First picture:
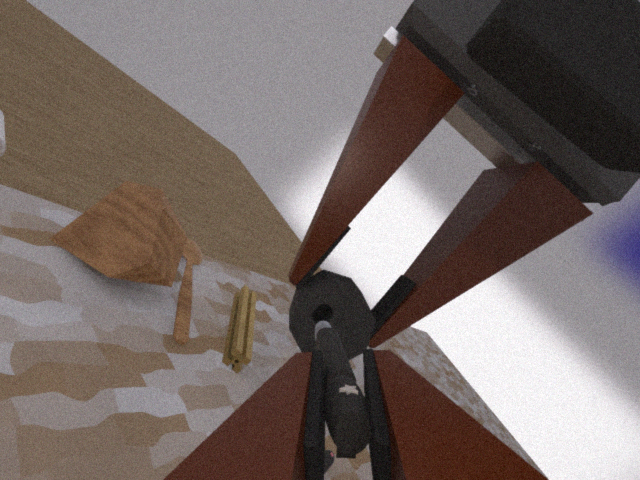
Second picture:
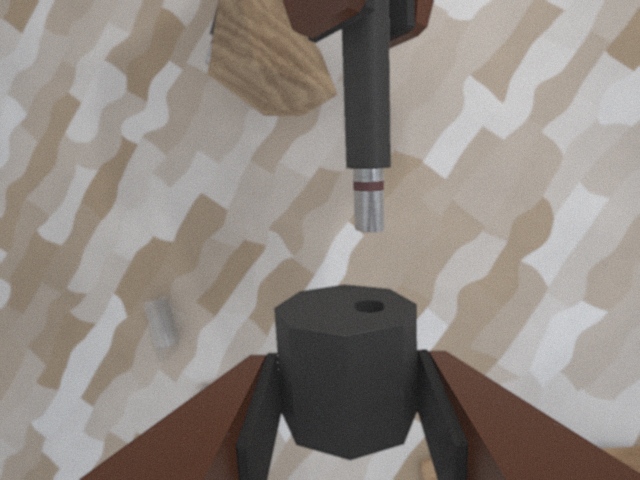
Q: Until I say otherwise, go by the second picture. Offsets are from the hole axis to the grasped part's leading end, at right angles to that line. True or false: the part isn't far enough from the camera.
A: False

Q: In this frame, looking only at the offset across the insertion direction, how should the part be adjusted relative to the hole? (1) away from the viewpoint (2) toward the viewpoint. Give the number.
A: 2
